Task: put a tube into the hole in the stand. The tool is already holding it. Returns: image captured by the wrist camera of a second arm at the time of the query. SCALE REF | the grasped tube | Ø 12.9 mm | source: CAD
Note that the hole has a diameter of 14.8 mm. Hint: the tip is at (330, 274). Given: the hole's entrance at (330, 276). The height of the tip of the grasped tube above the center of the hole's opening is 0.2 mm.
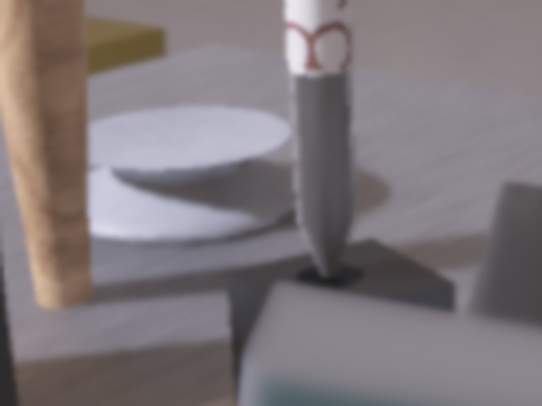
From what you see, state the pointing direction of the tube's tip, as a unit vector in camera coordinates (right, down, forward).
[0.02, 0.95, 0.33]
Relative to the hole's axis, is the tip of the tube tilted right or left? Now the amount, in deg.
0°
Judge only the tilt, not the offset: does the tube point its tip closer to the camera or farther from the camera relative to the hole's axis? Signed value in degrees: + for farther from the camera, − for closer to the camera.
0
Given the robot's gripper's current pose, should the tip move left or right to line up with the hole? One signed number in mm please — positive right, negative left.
0
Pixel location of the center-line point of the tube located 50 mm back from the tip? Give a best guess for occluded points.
(320, 48)
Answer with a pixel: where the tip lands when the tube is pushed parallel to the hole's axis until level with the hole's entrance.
(330, 274)
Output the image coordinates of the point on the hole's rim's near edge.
(330, 288)
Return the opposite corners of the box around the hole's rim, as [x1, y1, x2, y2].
[296, 263, 364, 288]
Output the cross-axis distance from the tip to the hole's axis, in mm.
1 mm
